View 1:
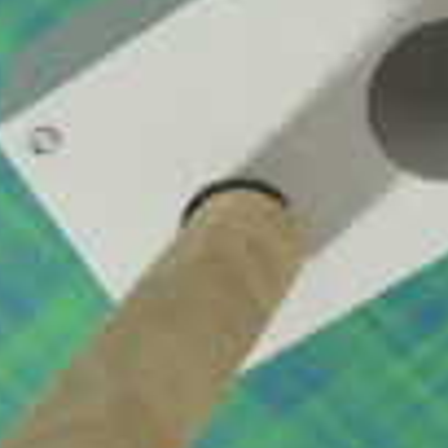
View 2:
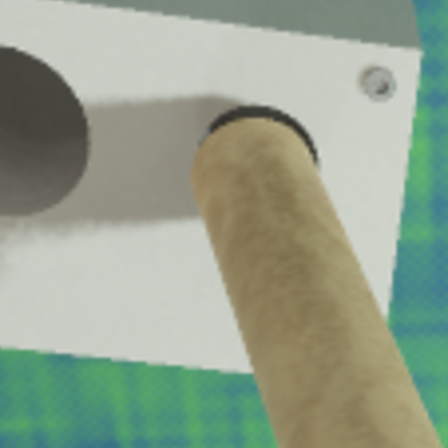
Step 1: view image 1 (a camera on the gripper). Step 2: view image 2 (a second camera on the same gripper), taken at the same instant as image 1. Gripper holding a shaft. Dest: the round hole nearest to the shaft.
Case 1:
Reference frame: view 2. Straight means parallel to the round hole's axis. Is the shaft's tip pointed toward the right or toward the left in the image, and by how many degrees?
Toward the left, 15°

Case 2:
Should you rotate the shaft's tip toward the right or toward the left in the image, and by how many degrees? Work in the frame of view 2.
Toward the right, 15°

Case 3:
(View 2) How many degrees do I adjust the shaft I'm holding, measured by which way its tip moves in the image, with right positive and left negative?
15°

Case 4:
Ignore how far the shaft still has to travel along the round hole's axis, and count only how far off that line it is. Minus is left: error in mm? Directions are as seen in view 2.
-1.0 mm

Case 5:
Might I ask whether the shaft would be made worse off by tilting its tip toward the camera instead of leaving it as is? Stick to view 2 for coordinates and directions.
Yes

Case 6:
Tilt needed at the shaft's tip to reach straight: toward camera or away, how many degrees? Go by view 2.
Away, 9°

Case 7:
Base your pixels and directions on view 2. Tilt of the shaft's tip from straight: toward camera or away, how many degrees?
Toward, 9°
